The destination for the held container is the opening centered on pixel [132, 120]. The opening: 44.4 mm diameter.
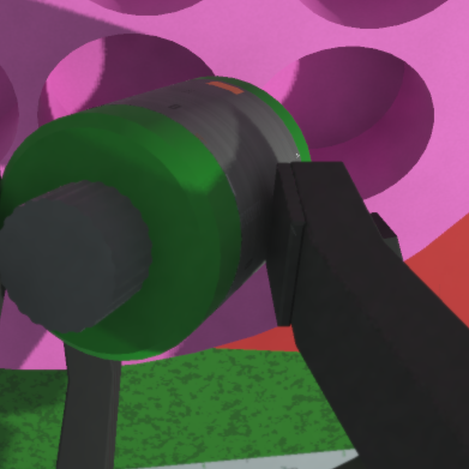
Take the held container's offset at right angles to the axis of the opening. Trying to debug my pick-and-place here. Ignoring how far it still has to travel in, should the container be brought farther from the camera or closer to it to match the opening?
Closer

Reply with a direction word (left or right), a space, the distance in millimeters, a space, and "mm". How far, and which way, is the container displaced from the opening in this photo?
right 19.2 mm

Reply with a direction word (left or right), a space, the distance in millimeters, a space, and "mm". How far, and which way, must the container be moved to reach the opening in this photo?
left 19.2 mm

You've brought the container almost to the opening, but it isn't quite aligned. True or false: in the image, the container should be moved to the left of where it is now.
True

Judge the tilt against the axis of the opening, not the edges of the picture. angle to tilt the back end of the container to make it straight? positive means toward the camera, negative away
-23.4°

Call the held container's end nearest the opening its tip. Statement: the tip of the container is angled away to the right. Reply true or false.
true
